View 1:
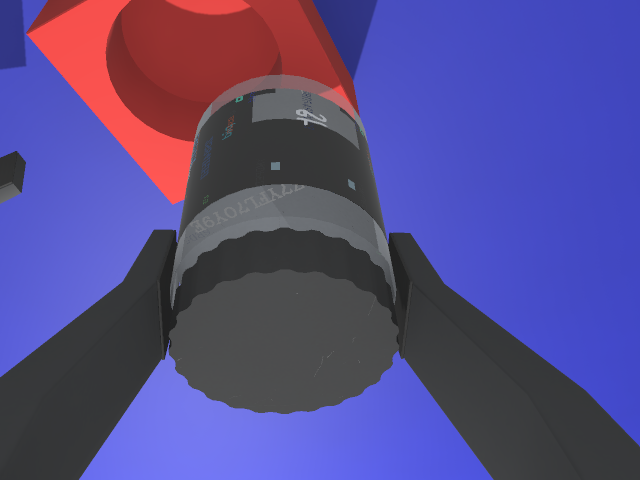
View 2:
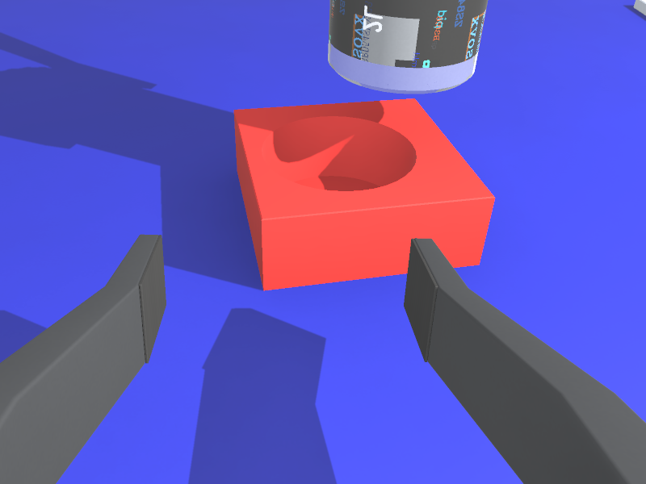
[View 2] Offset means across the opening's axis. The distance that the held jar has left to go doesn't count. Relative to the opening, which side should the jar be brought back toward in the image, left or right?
Left
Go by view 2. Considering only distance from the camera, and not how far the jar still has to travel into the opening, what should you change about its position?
Move it closer to the camera
